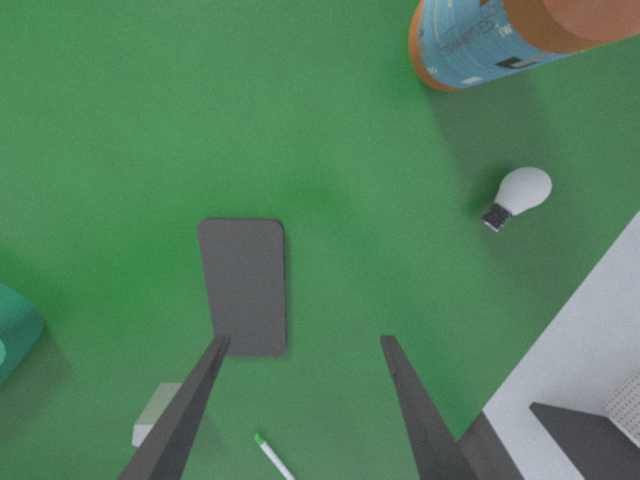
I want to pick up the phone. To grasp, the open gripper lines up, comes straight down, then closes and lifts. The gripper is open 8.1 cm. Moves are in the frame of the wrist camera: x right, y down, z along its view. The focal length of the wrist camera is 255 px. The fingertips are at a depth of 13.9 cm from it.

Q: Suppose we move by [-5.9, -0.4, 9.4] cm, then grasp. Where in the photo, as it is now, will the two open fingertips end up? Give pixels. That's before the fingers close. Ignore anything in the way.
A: [202, 294] and [292, 294]

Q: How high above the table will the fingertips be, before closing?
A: 0.4 cm

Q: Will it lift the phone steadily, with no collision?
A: Yes
